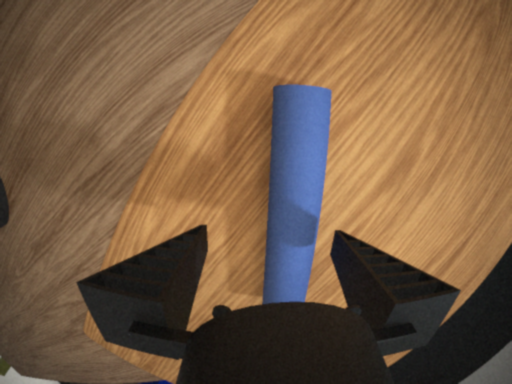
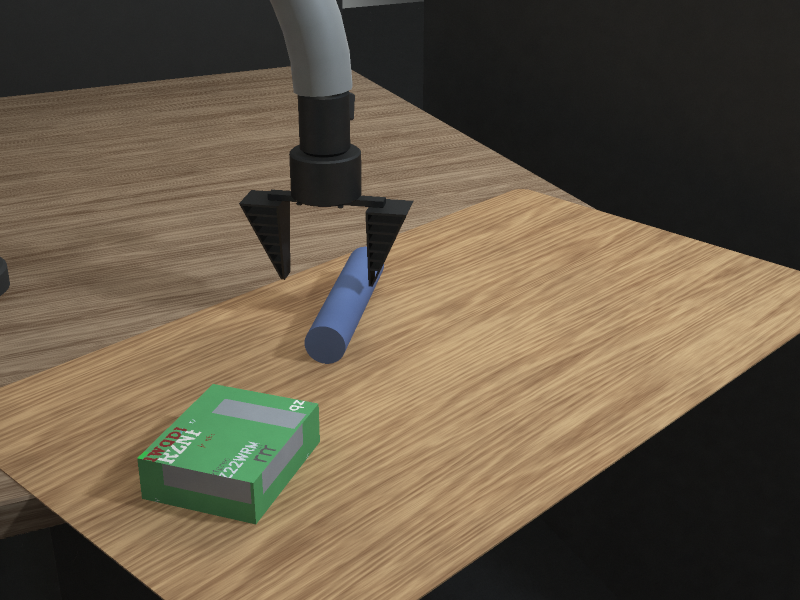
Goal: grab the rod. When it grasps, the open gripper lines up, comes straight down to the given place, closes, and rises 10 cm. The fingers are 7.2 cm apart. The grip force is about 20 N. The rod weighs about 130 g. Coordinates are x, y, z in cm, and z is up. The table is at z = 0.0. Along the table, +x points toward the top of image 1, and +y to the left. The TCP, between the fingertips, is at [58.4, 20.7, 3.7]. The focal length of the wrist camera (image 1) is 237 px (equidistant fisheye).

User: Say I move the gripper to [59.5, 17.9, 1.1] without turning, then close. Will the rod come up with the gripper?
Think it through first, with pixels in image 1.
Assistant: Open fingertips: [258, 204] and [362, 208]
Their height above the table: 1.1 cm
Way in: clear.
The fingers overlap it by 2.2 cm from their tips.
Width at the pads: 3.3 cm
Once gripped, the pads press on it head-on.
Weight: about 130 g
Center of mass: [293, 222], 0.9 cm horizontally from the middle of where it's gripped
The pads can hold that.
Answer: Yes.

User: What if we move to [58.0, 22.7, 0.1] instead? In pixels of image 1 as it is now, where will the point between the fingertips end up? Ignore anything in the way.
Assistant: [241, 220]
